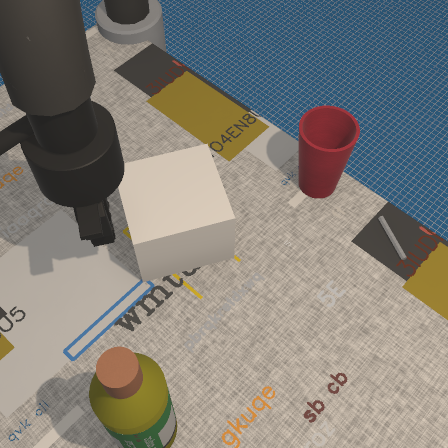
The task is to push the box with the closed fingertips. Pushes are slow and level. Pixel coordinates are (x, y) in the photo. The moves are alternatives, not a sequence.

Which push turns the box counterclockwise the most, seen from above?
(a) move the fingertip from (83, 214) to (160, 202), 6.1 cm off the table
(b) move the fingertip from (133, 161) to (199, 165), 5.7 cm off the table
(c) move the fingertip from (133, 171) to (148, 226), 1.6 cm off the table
(c)

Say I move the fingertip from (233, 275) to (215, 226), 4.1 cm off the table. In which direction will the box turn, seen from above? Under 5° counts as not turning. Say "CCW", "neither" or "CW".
CCW

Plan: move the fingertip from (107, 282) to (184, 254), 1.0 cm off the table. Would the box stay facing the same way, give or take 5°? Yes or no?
No

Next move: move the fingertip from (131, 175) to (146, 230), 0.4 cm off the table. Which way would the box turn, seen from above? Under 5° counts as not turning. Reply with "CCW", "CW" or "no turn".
CCW

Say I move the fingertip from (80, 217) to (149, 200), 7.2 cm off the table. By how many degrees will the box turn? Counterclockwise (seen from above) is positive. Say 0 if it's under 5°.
0

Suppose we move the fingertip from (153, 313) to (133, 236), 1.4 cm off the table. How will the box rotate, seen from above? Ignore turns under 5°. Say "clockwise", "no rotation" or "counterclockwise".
clockwise

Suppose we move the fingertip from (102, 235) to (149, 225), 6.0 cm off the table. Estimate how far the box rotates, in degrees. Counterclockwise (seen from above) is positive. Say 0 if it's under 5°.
11

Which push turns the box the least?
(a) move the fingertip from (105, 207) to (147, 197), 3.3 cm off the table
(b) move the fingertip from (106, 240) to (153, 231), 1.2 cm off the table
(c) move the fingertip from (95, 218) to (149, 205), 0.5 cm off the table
(b)
